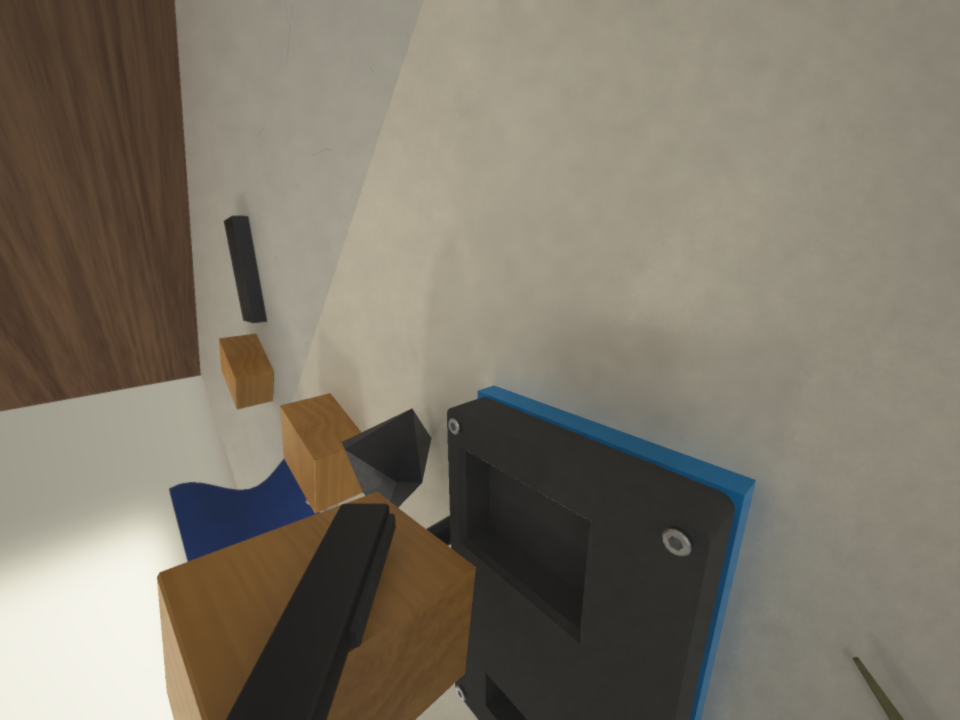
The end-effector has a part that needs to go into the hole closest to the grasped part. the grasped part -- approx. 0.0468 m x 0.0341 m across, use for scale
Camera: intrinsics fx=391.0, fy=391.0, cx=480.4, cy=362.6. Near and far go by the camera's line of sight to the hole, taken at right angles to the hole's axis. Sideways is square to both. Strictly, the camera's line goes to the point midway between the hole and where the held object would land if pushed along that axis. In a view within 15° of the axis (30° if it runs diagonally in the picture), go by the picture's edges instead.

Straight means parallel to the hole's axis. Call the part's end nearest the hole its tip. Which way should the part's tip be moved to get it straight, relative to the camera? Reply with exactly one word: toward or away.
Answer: toward
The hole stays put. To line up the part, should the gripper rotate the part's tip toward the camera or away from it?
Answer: Rotate the tip 8° toward the camera.
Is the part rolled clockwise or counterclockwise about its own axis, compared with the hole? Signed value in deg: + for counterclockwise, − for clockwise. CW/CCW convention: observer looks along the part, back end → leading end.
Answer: 0
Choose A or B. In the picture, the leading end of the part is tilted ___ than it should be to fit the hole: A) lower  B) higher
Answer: A
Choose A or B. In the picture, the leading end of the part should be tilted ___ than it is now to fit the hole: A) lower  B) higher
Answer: B
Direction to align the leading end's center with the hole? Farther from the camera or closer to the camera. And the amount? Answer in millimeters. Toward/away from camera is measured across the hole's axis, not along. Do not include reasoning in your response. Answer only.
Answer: 21 mm closer
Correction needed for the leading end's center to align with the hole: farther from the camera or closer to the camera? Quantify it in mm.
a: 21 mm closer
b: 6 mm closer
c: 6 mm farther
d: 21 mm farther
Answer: a
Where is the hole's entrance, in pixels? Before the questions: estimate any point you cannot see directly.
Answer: [512, 534]
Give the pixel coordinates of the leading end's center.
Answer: [418, 572]
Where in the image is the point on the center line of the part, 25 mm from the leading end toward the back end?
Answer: [342, 617]
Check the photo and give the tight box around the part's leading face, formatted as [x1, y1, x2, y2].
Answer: [375, 493, 475, 668]
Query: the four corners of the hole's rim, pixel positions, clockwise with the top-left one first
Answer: [461, 452], [585, 525], [576, 634], [462, 540]
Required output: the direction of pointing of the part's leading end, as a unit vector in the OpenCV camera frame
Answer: [0.68, -0.09, 0.73]
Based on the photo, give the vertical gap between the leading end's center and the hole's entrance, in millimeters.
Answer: 23
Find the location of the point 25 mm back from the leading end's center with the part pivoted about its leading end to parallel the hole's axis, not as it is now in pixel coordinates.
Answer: [339, 623]
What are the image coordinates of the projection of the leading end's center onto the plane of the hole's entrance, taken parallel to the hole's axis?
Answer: [474, 536]
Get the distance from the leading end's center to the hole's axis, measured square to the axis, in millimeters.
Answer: 22
